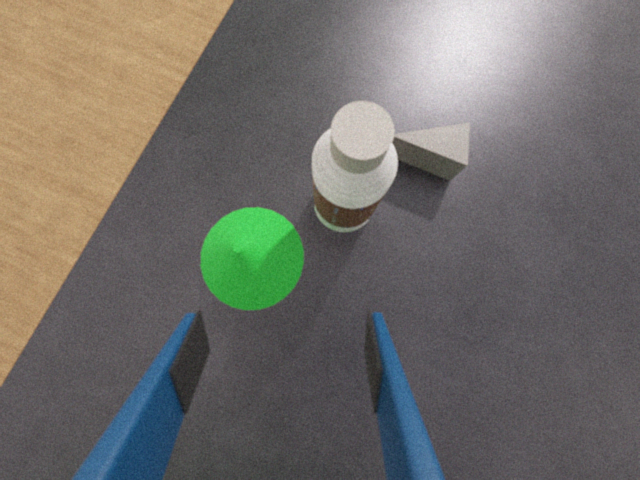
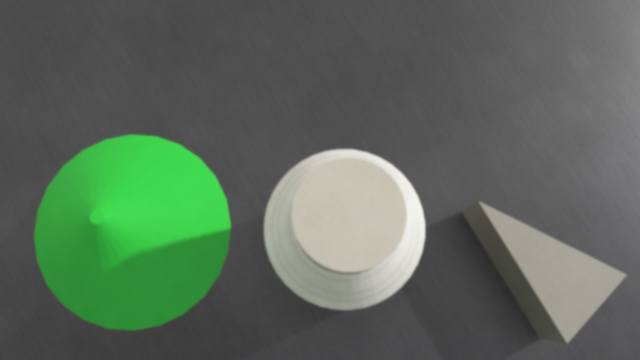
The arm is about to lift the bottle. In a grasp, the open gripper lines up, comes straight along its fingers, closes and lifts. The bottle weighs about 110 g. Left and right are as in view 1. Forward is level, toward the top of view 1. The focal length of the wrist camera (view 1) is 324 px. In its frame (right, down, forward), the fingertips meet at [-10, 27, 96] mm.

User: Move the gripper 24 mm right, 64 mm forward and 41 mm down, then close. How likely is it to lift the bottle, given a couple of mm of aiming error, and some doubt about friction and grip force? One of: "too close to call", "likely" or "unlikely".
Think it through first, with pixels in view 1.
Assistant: Open fingertips: [299, 176] and [402, 176]
Their height above the table: 105 mm
Way in: clear.
The fingers overlap it by 2 mm from their tips.
They only catch its edge, so the first finger pushes it aside.
Answer: unlikely
